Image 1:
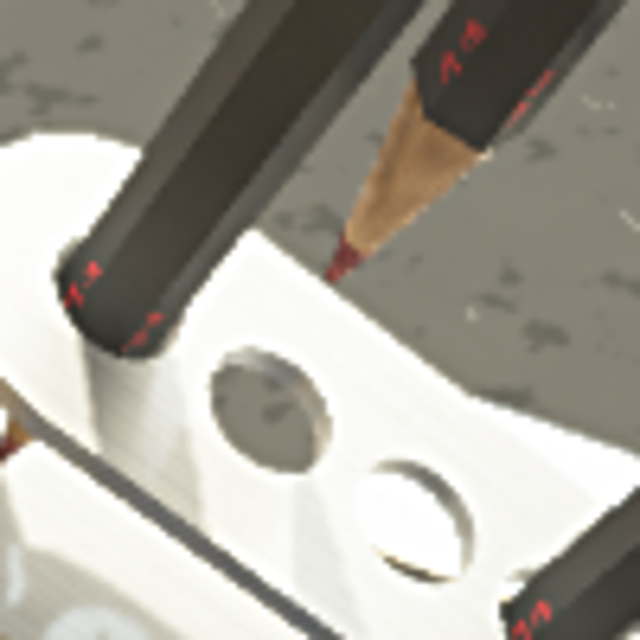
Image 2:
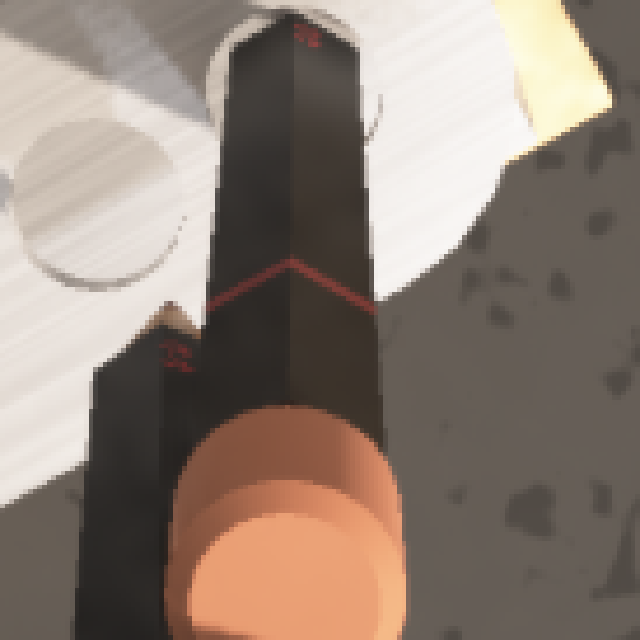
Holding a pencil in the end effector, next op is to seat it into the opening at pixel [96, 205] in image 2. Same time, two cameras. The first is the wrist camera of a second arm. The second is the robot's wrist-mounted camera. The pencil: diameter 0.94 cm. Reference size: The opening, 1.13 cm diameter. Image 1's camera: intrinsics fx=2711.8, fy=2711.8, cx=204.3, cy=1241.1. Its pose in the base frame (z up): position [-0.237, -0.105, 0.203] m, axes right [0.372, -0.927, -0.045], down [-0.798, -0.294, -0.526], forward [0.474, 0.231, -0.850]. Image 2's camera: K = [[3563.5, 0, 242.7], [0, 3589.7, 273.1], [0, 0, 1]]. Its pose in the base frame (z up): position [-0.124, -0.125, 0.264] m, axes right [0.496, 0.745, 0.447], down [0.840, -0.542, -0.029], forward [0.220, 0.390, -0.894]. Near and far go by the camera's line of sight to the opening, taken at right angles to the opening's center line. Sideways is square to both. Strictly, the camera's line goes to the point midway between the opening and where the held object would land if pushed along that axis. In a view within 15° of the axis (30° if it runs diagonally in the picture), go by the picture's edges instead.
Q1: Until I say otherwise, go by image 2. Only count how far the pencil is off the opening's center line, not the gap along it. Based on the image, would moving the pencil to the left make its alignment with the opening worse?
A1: No
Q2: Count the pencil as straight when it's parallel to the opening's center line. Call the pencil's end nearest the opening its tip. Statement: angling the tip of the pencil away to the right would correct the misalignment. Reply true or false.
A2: true
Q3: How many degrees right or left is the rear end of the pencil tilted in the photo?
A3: 2° right.
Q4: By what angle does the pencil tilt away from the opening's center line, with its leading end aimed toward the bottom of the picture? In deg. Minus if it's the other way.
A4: 1
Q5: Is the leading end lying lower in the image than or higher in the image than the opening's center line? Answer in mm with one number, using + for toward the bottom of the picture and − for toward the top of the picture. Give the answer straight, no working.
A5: 4.4
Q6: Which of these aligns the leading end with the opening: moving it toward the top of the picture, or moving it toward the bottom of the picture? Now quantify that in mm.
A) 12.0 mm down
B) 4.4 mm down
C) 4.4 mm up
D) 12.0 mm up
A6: C
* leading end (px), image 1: (329, 279)
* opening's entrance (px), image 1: (270, 410)
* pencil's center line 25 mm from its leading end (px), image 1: (498, 55)
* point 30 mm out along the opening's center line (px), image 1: (477, 171)
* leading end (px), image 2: (170, 308)
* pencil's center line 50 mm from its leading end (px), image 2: (169, 576)
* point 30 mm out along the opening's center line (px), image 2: (65, 338)
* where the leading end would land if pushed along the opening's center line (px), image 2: (175, 273)
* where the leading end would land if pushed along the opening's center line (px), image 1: (277, 341)
